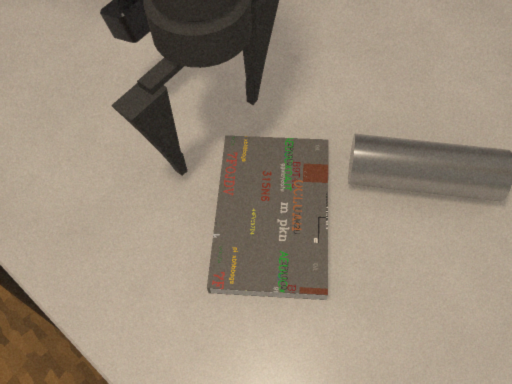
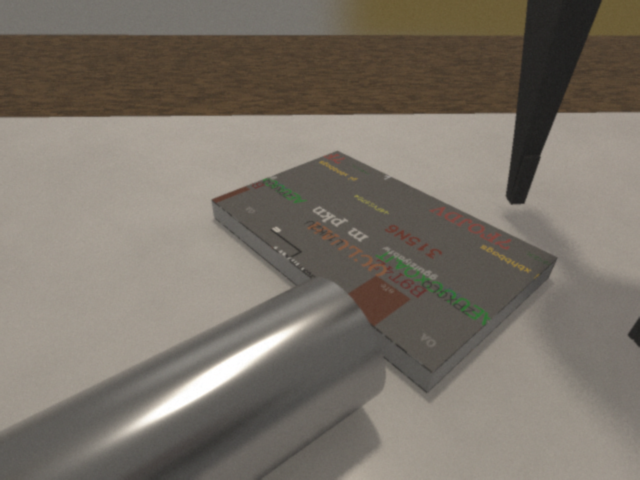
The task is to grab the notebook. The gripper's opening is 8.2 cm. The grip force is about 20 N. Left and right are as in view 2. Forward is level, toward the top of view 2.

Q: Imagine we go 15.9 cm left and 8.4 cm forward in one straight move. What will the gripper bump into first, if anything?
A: The notebook
